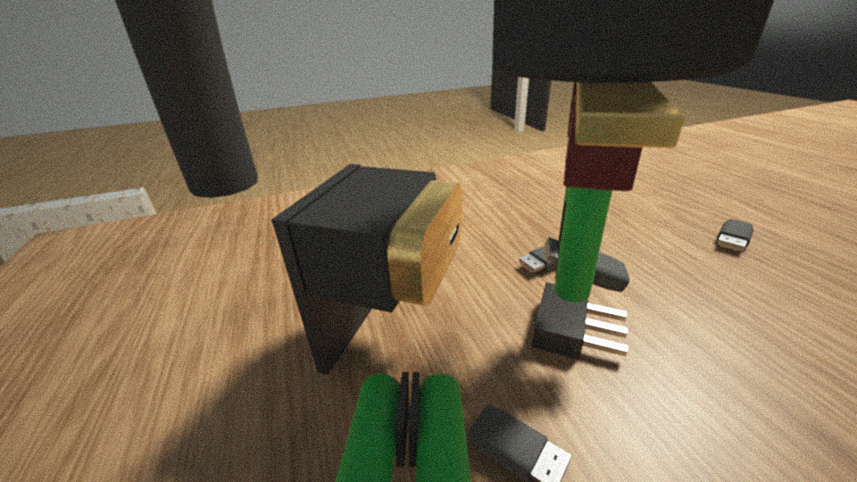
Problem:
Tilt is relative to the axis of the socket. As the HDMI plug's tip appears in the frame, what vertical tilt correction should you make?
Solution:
Tip tilted down
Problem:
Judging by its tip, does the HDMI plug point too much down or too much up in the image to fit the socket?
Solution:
up
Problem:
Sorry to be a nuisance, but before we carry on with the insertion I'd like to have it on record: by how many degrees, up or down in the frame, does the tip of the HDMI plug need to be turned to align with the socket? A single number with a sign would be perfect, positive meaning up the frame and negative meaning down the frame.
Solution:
-13°
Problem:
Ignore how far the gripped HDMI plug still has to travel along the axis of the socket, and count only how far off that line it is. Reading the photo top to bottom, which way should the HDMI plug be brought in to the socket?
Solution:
Toward the top
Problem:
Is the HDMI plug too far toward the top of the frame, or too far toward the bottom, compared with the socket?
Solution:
Too far toward the bottom
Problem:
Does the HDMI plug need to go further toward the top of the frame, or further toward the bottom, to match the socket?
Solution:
Further toward the top
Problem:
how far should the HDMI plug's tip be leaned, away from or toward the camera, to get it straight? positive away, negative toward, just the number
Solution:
+16°
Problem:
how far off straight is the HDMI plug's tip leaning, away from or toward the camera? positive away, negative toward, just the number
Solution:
-16°
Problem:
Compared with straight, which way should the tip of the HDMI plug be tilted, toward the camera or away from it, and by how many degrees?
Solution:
Away from the camera, 16°
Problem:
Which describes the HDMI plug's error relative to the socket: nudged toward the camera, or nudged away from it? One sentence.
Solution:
It's nudged away from the camera.
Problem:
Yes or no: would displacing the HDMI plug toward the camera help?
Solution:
Yes
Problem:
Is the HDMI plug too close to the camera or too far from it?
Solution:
Too far
